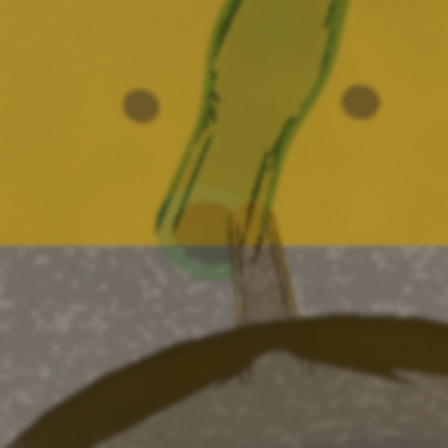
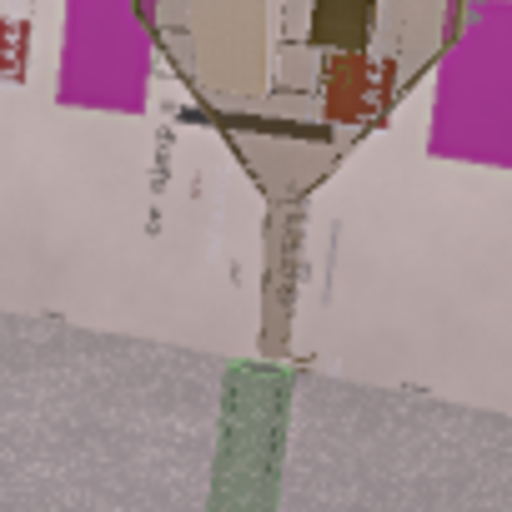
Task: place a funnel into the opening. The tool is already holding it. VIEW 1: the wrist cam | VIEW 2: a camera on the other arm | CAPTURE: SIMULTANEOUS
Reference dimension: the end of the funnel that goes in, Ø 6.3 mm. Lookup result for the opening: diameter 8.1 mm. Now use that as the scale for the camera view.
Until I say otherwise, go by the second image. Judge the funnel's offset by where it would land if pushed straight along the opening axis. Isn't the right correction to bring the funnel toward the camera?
No

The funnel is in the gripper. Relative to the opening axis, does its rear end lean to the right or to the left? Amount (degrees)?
Left, 3°

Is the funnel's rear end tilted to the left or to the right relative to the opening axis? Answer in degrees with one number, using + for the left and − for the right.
3

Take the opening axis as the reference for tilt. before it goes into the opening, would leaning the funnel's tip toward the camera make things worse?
no

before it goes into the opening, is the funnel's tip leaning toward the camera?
no
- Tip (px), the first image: [251, 223]
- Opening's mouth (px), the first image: [208, 233]
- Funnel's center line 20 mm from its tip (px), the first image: [268, 327]
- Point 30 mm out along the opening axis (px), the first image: [151, 400]
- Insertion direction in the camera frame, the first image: [0.13, -0.57, 0.81]
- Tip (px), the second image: [273, 353]
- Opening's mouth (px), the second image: [260, 367]
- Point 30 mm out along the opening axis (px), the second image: [281, 198]
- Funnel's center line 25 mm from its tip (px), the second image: [283, 215]
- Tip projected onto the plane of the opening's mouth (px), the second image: [270, 376]
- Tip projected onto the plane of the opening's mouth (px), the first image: [257, 204]

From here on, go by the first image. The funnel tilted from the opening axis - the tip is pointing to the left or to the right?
Left

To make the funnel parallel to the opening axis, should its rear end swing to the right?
No
